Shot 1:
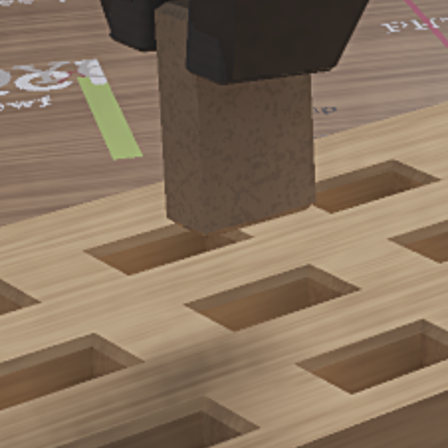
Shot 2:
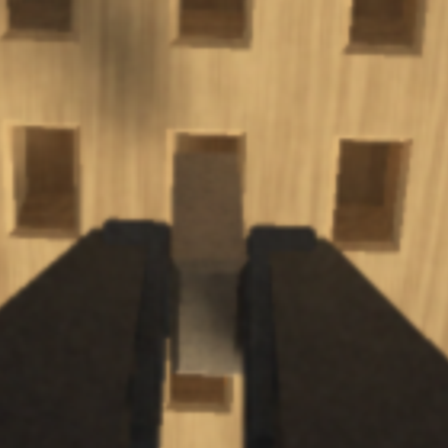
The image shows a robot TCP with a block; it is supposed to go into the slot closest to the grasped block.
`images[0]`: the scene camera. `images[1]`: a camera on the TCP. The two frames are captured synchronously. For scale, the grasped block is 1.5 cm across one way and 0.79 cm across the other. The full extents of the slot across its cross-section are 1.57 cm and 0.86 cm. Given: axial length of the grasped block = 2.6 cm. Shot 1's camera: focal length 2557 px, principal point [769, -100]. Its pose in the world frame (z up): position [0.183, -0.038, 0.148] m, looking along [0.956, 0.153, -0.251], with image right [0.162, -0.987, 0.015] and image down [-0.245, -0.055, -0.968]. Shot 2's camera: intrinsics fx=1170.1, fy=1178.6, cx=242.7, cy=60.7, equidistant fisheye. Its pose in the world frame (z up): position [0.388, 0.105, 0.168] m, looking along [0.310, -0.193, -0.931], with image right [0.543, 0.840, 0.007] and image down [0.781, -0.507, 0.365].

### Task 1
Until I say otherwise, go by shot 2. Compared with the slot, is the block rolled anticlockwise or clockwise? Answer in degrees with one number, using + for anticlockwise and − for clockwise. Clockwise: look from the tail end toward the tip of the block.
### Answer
0
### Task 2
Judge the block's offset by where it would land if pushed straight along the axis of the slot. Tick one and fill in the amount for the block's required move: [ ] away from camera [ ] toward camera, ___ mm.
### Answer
Away from camera, 3.8 mm
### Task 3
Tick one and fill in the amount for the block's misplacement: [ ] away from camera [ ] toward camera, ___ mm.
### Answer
Toward camera, 3.8 mm
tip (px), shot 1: [242, 218]
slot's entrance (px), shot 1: [273, 296]
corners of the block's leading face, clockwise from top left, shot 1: [179, 225], [275, 198], [304, 210], [208, 238]
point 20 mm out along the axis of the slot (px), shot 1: [267, 134]
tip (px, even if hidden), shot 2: [203, 203]
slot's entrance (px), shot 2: [204, 189]
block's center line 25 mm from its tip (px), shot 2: [207, 317]
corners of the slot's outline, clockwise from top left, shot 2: [174, 135], [238, 138], [233, 241], [171, 238]
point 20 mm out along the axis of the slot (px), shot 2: [200, 267]
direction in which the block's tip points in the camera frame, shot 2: [-0.05, -0.38, 0.92]
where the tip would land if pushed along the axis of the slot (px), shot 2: [205, 164]
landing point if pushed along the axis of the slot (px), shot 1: [245, 306]
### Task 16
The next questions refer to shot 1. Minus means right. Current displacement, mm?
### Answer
3.1 mm
